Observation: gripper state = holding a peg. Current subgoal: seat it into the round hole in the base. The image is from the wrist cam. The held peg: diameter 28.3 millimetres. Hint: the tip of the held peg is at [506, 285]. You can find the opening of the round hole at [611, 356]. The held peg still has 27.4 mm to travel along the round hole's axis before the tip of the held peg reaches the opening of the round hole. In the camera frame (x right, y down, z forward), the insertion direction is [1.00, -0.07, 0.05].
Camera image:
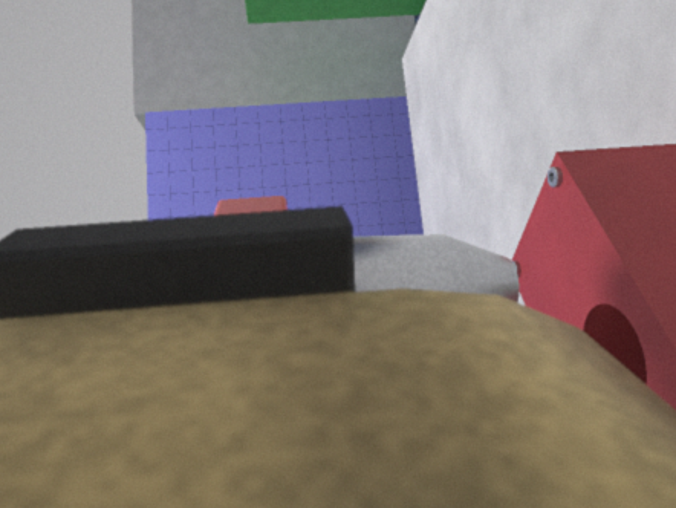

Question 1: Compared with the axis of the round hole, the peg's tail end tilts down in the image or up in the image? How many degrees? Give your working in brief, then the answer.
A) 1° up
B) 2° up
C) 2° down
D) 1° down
Tip at [506, 285]
30 mm back along its center line: [395, 288]
If it were straight, that would be at [395, 294]
The difference has a component of 5.1 px up in the image
At about 3.8 px/mm, that's 5.1 / 3.8 = 1.3 mm
Its tail end leans asin(1.3 / 30) = 2° that way, so its tip points down in the image
Final answer: B

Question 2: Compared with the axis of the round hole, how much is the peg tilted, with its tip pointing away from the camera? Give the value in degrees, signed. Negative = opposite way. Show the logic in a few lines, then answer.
Tip at [506, 285]
30 mm back along its center line: [395, 288]
If it were straight, that would be at [395, 294]
The difference has a component of 0.6 px toward the camera
At about 0.8 px/mm, that's 0.6 / 0.8 = 0.7 mm
Its tail end leans asin(0.7 / 30) = 1° that way, so its tip points away from the camera
Final answer: 1

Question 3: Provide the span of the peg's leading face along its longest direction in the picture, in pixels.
58

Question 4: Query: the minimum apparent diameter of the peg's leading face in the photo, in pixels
24

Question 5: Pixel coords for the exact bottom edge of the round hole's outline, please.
[622, 412]

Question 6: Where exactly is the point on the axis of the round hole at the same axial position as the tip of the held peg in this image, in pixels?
[512, 365]

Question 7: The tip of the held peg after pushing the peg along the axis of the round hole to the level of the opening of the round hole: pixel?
[605, 277]
